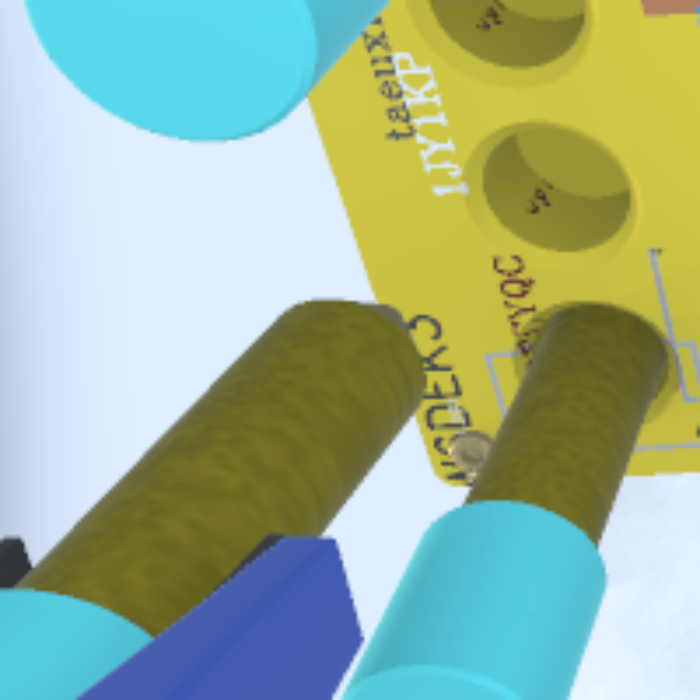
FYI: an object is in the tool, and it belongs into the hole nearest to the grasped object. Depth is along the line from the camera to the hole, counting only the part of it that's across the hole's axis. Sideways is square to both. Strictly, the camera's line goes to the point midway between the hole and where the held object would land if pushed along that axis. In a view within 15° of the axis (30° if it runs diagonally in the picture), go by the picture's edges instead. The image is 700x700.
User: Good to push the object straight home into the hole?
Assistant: Not yet. Swing the object's tail end 5° right, pivoting on its tip. Shift the object 7.3 mm right. Then slide it straight in.
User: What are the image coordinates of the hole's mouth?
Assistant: (552, 198)
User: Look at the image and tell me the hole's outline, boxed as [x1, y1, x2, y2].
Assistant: [478, 134, 626, 259]
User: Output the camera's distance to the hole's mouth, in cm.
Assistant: 19.2 cm
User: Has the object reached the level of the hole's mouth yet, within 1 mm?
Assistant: No
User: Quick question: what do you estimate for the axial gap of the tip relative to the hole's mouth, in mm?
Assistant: 29.3
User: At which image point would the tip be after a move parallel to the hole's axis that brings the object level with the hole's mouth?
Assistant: (485, 164)
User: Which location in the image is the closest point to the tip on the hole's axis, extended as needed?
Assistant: (468, 355)
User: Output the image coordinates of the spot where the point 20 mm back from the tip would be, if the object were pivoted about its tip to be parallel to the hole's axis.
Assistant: (300, 457)
